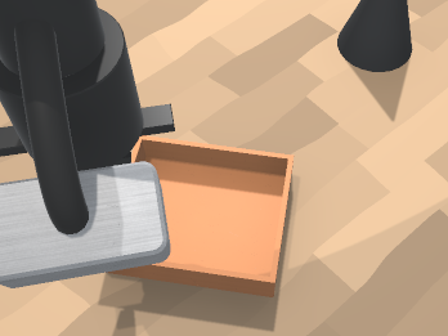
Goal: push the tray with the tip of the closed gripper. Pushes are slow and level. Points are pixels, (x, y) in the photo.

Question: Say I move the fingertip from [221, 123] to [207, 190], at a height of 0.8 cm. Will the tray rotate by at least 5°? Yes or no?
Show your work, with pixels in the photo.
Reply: In the photo, it goes mostly down.
The center of mass is at [203, 215].
The push's line passes through the center of mass.
Pushing down, through the center of mass, slides it with almost no turn.
Answer: No
